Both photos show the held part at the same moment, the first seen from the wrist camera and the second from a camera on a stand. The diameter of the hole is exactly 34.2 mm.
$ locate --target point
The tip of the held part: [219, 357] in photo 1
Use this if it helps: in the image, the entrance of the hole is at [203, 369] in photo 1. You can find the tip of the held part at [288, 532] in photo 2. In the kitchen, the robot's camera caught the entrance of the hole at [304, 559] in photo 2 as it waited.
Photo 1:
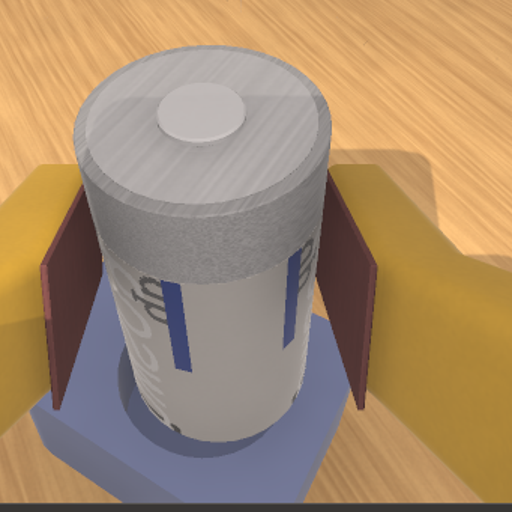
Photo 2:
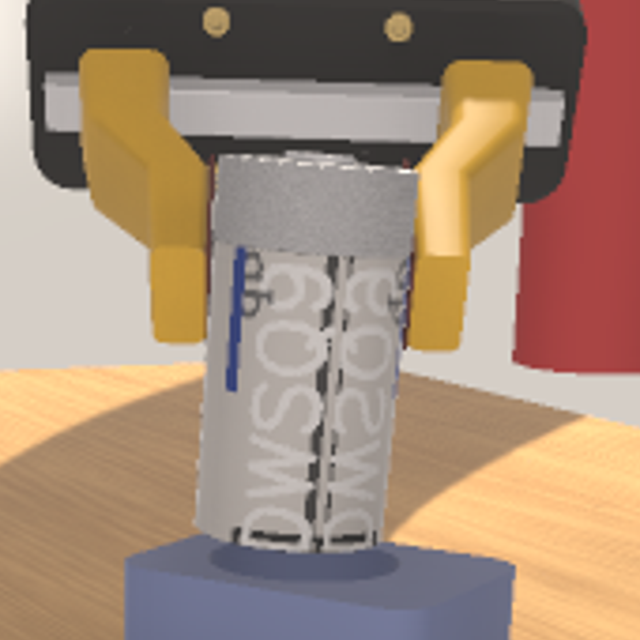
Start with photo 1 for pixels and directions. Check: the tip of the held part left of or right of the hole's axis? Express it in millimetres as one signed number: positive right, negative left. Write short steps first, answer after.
Lower end at [219, 357], hole at [203, 369]
Gap along the axis ≈ 4.8 mm
Pushed straight in, it lands at [219, 369]
Its miss has a component of 15.2 px right
Scale that way ≈ 5.03 px/mm
Offset = 15.2 / 5.03 = 3.0 mm
Final answer: +3.0
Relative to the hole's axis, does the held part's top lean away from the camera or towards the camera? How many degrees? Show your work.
If it were straight, the held part would be seen about 29° from end-on
It's seen about 29° from end-on
Its top leans 29 - 29 = 0°
Final answer: 0°
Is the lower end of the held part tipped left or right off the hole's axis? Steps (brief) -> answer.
Lower end at [219, 357]
50 mm back along its center line: [205, 177]
If it were straight, that would be at [223, 177]
The difference has a component of 17.4 px left
At about 7.16 px/mm, that's 17.4 / 7.16 = 2.4 mm
Its top leans asin(2.4 / 50) = 3° that way, so its lower end points right
Final answer: Right
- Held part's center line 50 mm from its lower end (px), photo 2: [313, 233]
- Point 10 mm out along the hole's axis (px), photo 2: [306, 503]
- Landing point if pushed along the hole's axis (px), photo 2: [287, 559]
